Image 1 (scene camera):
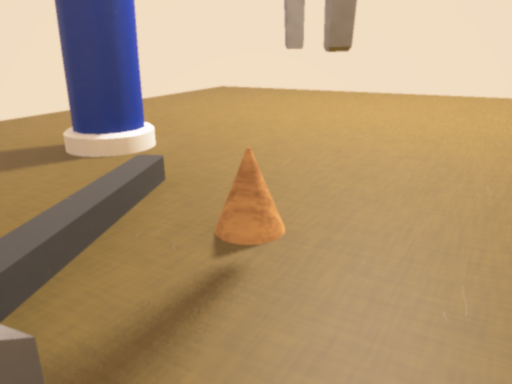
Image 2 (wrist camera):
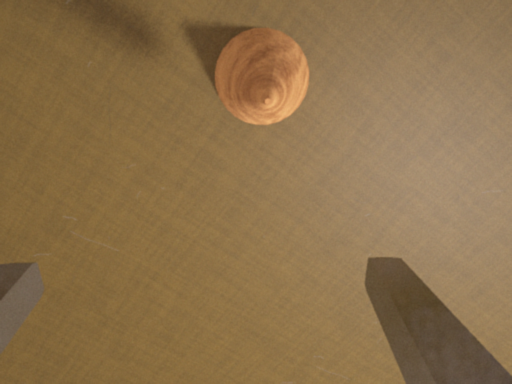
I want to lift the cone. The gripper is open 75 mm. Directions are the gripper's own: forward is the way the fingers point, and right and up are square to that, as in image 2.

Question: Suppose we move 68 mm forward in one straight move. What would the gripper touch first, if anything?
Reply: Nothing

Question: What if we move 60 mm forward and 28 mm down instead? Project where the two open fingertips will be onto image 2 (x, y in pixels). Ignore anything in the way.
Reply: [128, 242] and [316, 239]

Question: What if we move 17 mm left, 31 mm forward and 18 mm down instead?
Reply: [46, 263] and [281, 259]

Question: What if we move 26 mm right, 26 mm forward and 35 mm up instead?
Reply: [160, 100] and [451, 98]

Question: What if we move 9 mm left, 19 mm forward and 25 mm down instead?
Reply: [59, 306] and [308, 302]
